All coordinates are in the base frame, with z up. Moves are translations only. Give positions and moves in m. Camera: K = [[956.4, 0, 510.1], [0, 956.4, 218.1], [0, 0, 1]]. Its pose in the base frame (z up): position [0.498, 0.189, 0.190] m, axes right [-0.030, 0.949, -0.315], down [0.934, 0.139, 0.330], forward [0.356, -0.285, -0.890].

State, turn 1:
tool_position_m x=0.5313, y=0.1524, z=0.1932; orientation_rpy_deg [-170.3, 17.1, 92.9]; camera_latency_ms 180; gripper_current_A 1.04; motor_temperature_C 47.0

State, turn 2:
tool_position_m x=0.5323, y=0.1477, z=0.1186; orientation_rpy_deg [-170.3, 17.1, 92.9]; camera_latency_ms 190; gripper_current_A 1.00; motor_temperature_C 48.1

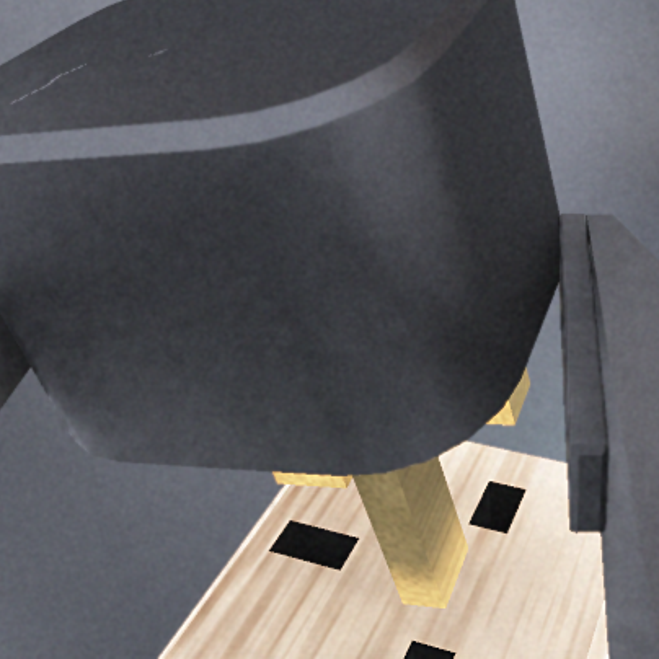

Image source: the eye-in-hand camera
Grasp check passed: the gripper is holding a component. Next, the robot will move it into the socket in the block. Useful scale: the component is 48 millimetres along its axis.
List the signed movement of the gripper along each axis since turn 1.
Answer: x=0.0010, y=-0.0047, z=-0.0746
